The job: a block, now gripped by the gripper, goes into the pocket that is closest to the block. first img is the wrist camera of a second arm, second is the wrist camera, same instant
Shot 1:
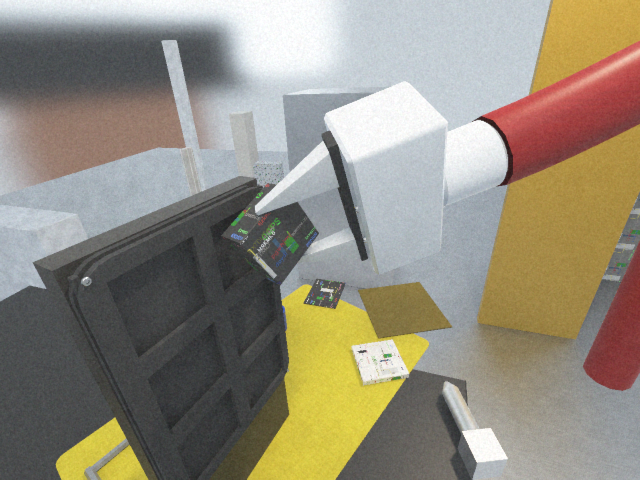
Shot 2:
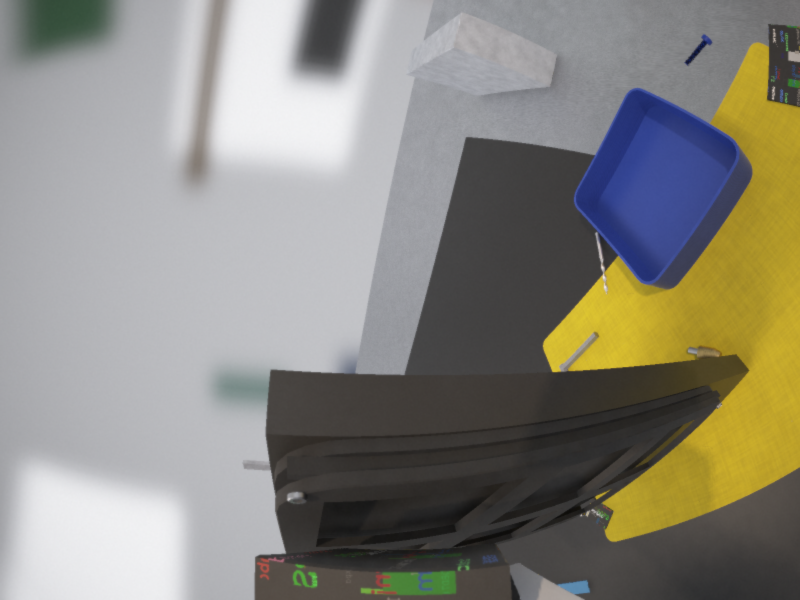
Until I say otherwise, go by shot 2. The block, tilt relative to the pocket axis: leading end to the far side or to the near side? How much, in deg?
13° to the near side
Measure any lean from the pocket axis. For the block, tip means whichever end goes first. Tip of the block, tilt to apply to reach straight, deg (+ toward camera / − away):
-13°
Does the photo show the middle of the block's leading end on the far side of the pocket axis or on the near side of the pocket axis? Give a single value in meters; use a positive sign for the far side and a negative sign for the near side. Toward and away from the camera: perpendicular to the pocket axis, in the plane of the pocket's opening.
-0.0137
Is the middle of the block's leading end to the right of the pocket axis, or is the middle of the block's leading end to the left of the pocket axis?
Left
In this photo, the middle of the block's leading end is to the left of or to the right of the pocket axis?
Left
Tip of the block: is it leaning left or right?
Right.
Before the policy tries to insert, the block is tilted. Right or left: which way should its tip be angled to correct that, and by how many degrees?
Left, 10 degrees
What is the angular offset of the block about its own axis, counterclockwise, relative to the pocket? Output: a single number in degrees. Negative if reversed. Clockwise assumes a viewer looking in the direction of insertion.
28
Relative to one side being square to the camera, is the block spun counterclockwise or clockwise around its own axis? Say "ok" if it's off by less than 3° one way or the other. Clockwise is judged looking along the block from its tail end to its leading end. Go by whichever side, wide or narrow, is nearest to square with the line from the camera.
Counterclockwise
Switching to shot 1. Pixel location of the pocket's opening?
(243, 245)
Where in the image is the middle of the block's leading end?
(264, 231)
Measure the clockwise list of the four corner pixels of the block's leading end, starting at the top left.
(266, 184), (299, 228), (262, 275), (221, 235)
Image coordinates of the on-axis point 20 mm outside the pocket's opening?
(265, 250)
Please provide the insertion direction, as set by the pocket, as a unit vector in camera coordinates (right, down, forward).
[-0.88, -0.19, 0.44]
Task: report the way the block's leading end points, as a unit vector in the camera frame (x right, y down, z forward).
[-0.71, -0.21, 0.67]
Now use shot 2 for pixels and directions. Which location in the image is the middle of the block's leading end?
(399, 556)
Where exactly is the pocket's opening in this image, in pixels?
(409, 523)
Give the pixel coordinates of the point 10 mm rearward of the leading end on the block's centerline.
(400, 591)
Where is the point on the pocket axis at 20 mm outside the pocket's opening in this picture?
(423, 584)
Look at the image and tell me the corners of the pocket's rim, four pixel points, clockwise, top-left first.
(324, 502), (528, 476), (456, 531), (315, 547)
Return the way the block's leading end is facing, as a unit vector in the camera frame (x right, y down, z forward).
[-0.03, -0.79, 0.61]
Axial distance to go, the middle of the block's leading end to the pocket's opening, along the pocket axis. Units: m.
0.0118 m
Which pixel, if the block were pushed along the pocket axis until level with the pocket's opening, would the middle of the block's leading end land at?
(391, 516)
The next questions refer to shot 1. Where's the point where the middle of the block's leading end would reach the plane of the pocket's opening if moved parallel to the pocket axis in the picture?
(252, 228)
